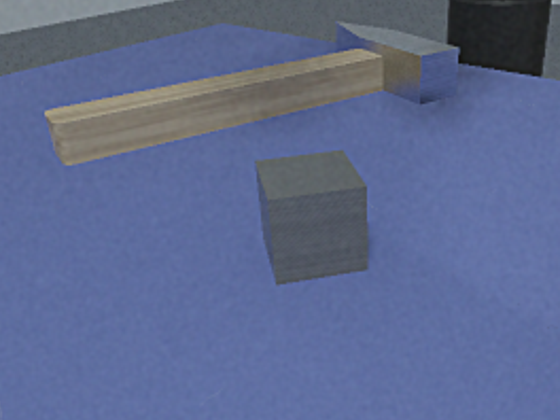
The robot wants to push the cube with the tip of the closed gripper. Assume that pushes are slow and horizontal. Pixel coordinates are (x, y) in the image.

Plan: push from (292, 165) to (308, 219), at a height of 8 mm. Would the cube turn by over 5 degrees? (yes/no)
no
